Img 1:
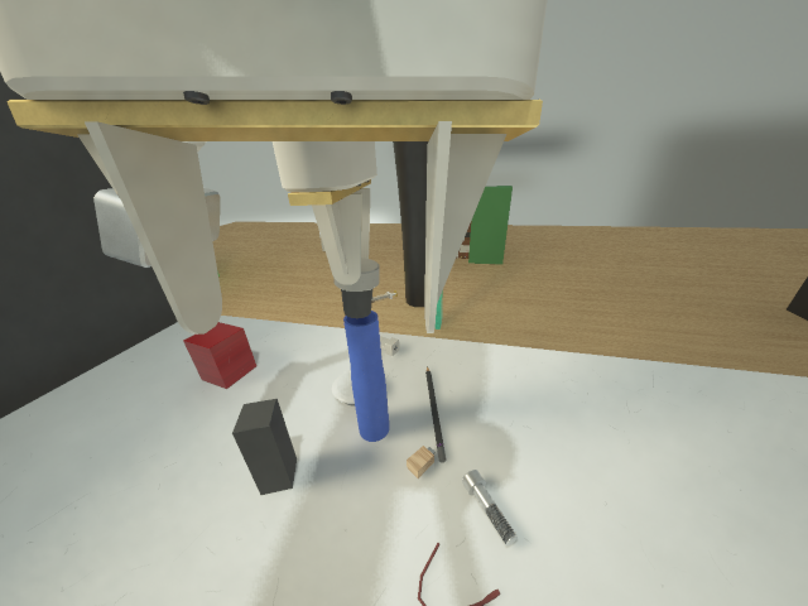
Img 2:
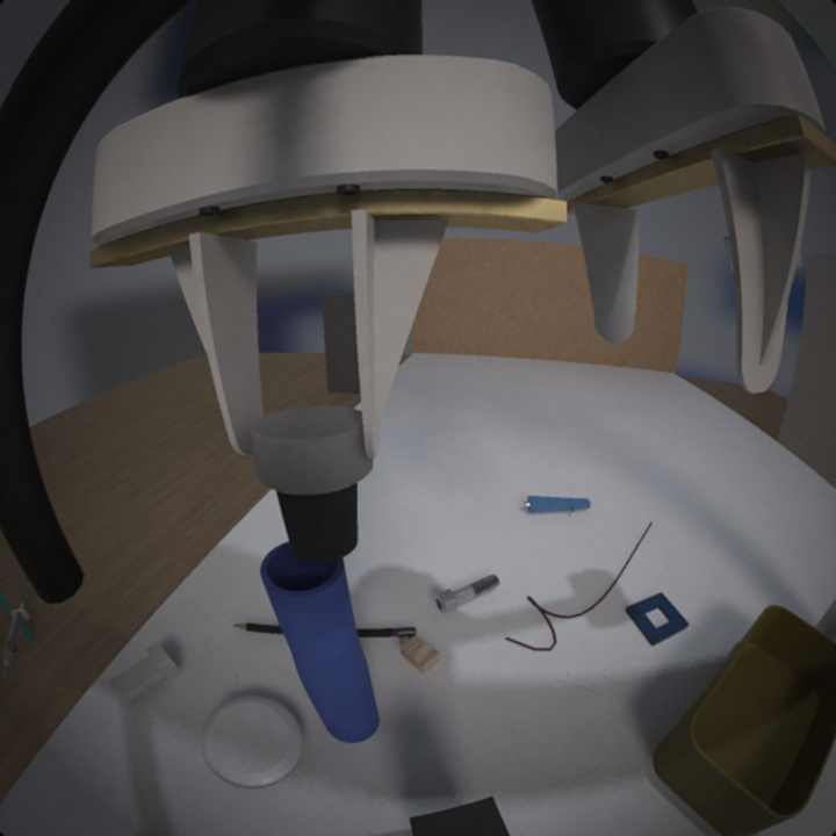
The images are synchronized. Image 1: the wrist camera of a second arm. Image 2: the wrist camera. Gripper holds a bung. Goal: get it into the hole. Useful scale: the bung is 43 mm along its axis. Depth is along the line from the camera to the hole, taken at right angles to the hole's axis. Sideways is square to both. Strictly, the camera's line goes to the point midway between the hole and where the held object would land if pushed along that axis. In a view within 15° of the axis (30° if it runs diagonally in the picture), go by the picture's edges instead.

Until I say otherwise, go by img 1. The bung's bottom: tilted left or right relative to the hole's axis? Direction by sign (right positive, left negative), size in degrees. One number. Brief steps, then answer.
Bottom at [357, 311]
20 mm back along its center line: [357, 290]
If it were straight, that would be at [354, 290]
The difference has a component of 2.2 px right
At about 1.22 px/mm, that's 2.2 / 1.22 = 1.8 mm
Its rear end leans asin(1.8 / 20) = 5° that way, so its bottom points left
Final answer: -5
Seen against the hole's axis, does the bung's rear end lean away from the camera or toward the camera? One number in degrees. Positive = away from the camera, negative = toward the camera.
-1
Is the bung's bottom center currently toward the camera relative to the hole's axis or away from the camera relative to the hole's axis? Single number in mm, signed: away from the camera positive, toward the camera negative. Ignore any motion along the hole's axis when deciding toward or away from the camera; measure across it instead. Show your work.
Img 1: bottom at [357, 311], hole at [360, 317]
Img 2: bottom at [324, 541], hole at [301, 565]
Let g be the gap along the axis, d the offset away from img 1's camera, and s the offset to the right in img 1
s ≈ -2.2 mm
In img 1 it looks 5.5 mm out along the axis: 0.87 g + 0.49 d = 5.5
In img 2 it looks 9.5 mm across the axis (right is positive): -0.98 d + 0.18 s = 9.5
Solving: g = 12.0 mm, d = -10.1 mm
Final answer: -10.1
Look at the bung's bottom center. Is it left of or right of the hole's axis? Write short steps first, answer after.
Bottom at [357, 311], hole at [360, 317]
Gap along the axis ≈ 12.0 mm
Pushed straight in, it lands at [359, 323]
Its miss has a component of 2.5 px left
Scale that way ≈ 1.13 px/mm
Offset = 2.5 / 1.13 = 2.2 mm
Final answer: Left
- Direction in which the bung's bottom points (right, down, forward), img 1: [-0.06, 0.89, 0.46]
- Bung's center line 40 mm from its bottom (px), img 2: [310, 429]
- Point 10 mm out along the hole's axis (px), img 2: [296, 544]
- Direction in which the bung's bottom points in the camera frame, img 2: [0.00, 0.96, 0.27]
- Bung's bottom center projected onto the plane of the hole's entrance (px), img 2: [328, 566]
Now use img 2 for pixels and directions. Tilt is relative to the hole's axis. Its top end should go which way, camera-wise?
Toward the camera.
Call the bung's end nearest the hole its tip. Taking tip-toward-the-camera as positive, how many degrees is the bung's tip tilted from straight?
5 degrees
